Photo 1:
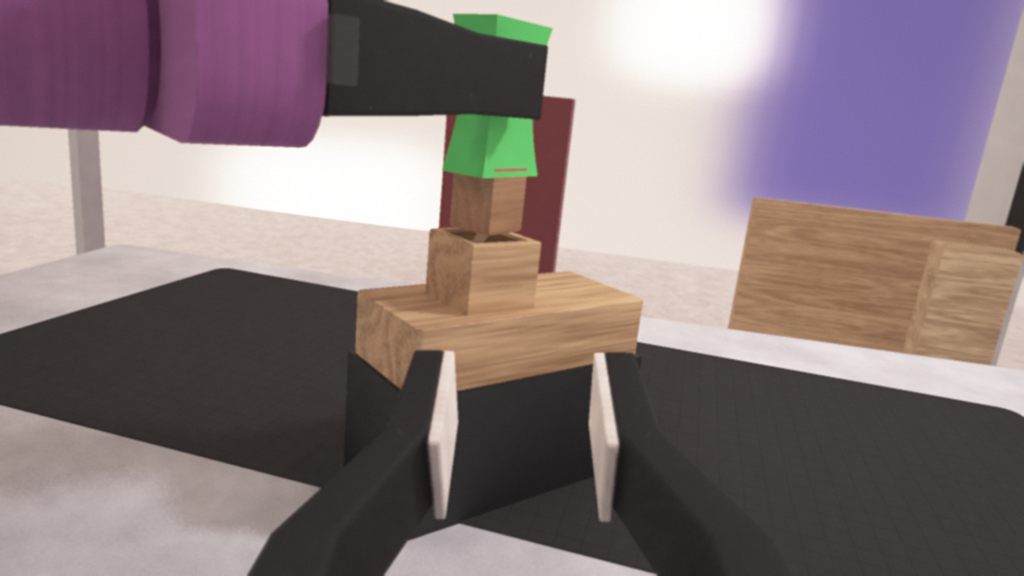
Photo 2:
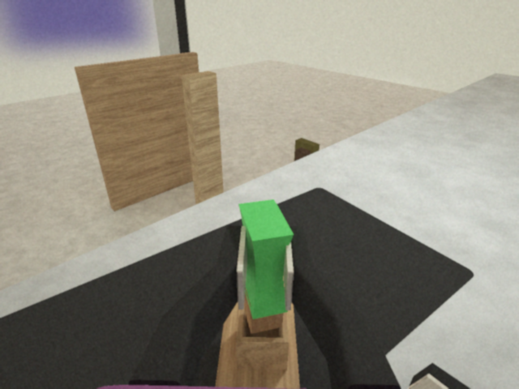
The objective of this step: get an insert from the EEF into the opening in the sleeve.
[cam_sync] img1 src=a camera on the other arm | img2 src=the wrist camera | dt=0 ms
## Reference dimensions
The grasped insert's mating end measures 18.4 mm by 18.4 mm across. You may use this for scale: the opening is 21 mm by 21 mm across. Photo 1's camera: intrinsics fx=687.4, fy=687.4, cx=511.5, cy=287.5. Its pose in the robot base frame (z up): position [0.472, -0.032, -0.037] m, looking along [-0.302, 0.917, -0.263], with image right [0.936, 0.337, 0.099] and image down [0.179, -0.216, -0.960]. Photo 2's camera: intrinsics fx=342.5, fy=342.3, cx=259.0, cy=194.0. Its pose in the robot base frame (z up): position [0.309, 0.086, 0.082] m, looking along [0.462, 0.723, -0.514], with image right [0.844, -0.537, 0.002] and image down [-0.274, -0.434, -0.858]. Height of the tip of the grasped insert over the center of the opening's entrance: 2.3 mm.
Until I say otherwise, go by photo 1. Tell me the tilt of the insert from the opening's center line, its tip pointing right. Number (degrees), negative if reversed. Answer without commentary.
0
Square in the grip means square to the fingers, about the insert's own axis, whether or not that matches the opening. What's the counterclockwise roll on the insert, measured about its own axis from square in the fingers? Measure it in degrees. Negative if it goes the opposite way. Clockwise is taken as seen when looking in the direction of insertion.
16
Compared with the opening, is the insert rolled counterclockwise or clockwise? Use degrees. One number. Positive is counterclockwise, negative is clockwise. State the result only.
16
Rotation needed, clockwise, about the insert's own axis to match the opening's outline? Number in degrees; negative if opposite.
16
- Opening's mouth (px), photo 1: (484, 235)
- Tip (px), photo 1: (485, 228)
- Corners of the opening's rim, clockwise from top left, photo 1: (445, 230), (492, 228), (525, 240), (476, 242)
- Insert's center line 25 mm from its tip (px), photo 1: (491, 159)
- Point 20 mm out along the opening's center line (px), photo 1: (489, 180)
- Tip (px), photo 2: (262, 318)
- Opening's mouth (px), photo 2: (262, 320)
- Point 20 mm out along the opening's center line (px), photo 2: (262, 296)
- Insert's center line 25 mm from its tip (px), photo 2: (263, 287)
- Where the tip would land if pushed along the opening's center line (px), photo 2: (262, 320)
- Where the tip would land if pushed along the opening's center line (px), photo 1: (484, 235)
